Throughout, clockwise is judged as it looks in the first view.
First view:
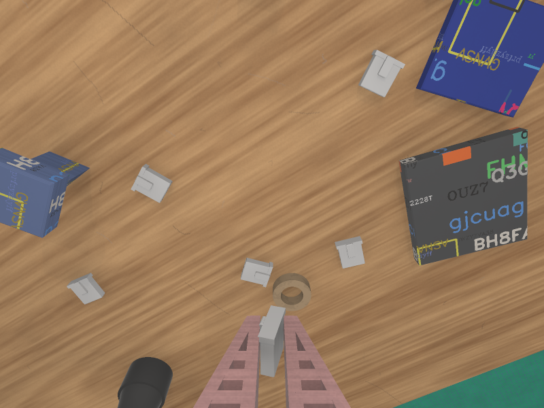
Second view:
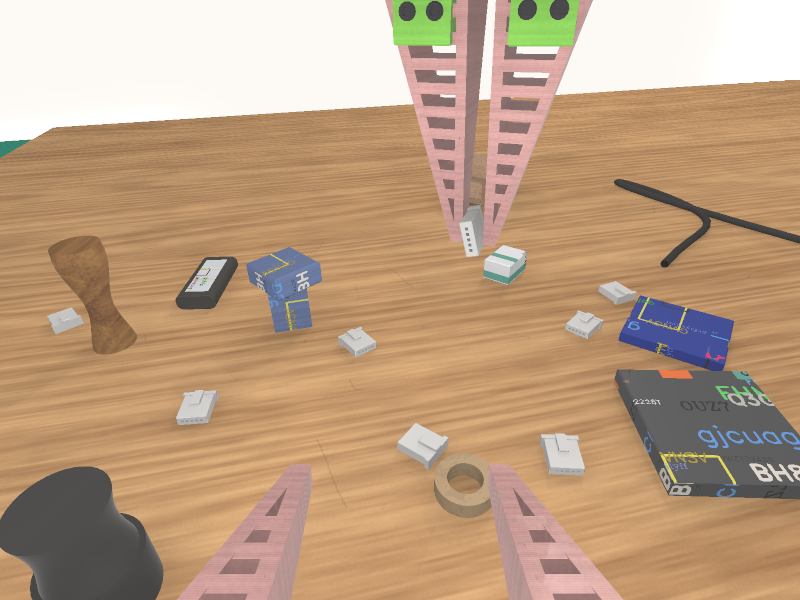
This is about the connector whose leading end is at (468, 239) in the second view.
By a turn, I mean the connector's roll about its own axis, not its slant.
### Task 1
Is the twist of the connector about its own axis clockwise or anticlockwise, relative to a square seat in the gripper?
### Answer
clockwise
